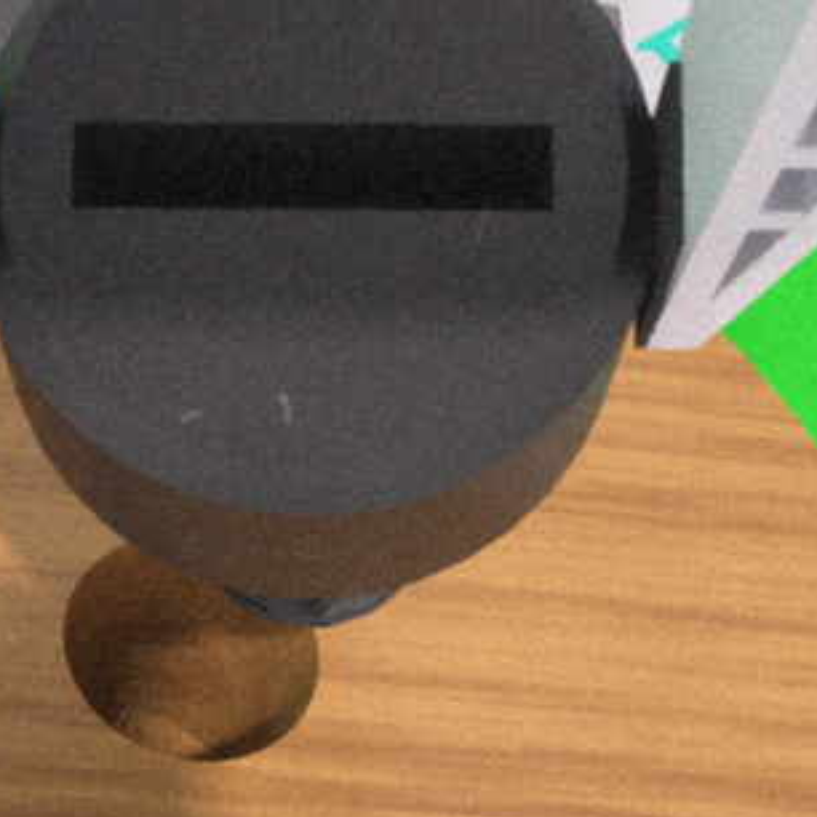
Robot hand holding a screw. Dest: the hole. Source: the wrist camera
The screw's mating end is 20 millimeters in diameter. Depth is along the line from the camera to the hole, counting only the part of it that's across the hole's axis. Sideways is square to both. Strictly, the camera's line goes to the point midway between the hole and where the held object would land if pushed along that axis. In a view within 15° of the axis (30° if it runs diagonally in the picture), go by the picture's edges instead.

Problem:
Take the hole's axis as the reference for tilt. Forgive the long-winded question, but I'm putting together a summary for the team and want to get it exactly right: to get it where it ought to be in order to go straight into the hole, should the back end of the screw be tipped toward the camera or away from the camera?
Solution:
Away
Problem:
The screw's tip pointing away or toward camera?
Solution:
away
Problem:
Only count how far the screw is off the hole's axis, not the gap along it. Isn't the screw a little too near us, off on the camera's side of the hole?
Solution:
No
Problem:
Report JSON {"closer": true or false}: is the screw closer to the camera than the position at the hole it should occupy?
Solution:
{"closer": false}
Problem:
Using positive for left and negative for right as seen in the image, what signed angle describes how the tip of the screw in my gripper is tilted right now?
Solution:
-7°
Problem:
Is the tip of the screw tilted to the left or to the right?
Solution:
The tip is tilted to the right.
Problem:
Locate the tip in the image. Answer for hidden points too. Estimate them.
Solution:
[308, 509]
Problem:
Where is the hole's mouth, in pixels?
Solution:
[192, 645]
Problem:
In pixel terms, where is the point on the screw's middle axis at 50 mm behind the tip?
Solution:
[311, 258]
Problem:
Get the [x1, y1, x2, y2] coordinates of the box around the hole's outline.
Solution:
[64, 534, 318, 762]
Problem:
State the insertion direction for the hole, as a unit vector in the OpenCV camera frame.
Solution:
[-0.23, 0.44, 0.87]
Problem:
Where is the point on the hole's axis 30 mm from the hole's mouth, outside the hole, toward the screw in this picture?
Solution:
[281, 436]
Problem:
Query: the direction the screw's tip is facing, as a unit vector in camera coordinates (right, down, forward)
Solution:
[0.02, 0.18, 0.98]
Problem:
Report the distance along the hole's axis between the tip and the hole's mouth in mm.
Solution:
13.3 mm
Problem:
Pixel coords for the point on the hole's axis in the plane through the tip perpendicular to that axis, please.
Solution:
[229, 560]
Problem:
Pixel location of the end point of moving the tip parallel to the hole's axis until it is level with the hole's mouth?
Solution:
[268, 596]
